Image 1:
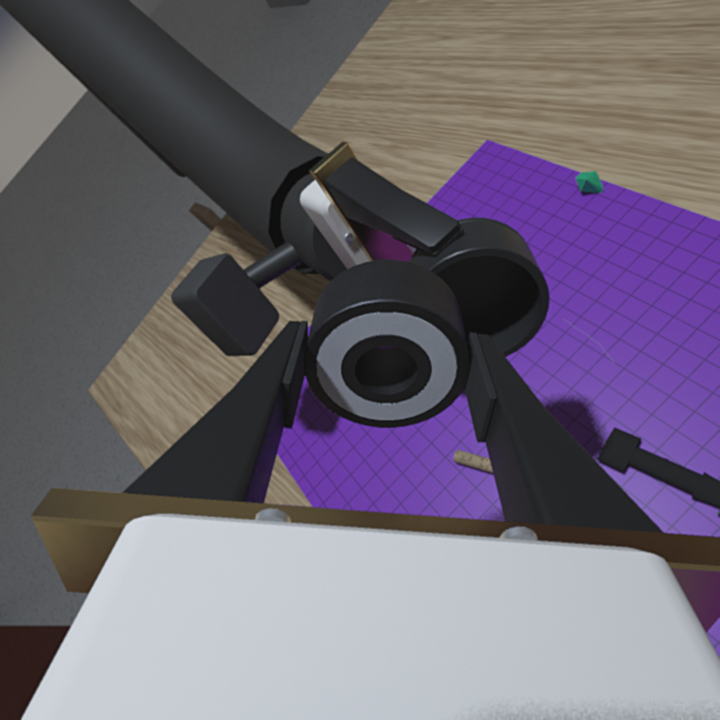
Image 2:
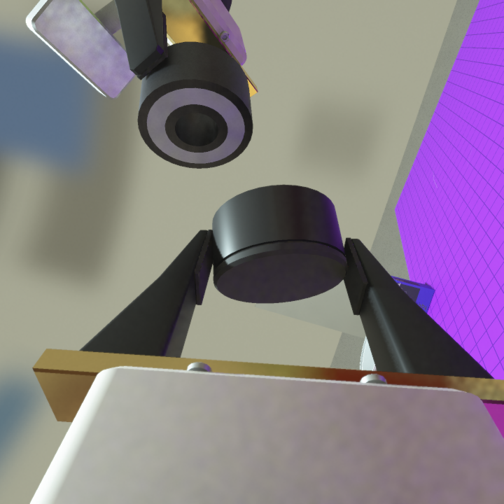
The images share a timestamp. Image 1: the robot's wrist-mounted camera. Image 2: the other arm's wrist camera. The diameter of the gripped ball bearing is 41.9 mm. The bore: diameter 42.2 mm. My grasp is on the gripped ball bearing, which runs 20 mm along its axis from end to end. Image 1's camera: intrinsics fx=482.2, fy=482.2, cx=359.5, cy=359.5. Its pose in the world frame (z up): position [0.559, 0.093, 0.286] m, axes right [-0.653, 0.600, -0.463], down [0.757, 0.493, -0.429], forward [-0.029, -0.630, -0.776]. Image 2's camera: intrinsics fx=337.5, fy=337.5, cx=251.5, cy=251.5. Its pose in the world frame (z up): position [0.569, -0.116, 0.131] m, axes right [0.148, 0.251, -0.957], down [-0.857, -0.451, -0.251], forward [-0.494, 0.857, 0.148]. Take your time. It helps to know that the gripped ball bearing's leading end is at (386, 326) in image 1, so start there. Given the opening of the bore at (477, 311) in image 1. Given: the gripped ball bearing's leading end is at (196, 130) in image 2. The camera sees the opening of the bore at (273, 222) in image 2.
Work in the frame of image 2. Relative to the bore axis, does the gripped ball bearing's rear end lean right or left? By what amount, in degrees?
0°
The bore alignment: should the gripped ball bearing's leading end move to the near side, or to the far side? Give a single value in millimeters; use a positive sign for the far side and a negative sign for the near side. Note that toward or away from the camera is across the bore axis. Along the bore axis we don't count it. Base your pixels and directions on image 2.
+21.3
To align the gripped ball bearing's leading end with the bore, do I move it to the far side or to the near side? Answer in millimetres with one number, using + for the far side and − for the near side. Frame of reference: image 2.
+21.3
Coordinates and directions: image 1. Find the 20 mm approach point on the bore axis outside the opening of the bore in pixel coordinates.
(486, 346)
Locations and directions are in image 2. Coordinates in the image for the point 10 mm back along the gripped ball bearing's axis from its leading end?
(196, 111)
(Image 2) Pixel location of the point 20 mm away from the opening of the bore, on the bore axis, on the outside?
(268, 182)
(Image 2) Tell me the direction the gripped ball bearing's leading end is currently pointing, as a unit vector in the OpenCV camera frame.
[0.07, 0.89, -0.45]
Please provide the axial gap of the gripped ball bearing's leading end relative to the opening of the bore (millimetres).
29.0
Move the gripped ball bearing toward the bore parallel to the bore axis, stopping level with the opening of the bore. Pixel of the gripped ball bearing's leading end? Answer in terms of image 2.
(196, 193)
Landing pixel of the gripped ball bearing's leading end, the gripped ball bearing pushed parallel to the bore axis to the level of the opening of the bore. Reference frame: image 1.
(386, 276)
